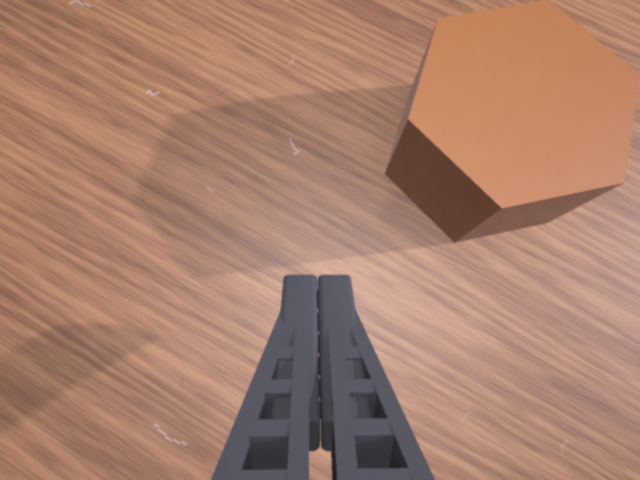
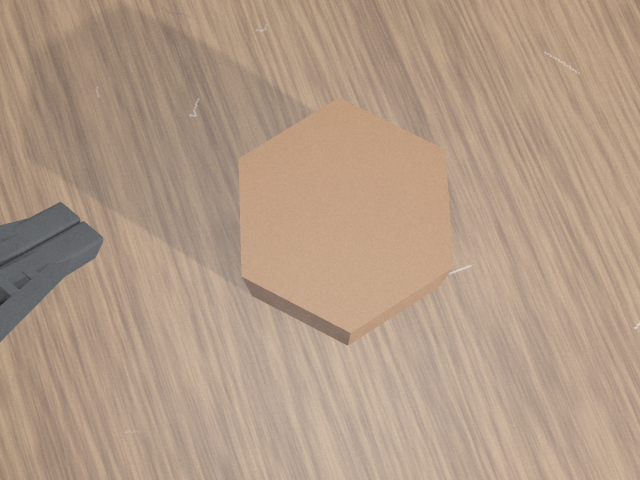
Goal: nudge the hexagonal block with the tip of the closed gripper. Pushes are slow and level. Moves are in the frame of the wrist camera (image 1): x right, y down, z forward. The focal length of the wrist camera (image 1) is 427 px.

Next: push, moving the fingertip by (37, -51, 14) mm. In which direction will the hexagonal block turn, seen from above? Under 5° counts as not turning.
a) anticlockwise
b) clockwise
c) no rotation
b

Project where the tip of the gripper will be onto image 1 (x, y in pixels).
(442, 109)

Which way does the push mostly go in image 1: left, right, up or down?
up

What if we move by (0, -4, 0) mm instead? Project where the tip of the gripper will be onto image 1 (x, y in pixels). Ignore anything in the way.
(317, 273)

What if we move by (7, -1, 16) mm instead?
(341, 280)

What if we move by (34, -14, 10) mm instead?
(436, 234)
